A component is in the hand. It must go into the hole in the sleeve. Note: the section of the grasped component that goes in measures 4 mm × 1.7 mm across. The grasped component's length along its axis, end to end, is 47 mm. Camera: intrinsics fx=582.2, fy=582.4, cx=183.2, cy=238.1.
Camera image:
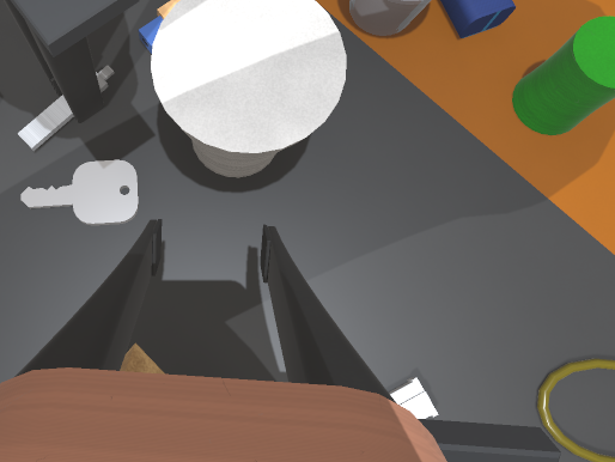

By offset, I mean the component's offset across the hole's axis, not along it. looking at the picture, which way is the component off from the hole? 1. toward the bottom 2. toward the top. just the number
1
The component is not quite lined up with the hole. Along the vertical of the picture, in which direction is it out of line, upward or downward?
Downward
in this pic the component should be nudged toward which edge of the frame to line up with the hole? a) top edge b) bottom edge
a
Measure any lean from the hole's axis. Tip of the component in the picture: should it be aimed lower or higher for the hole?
lower
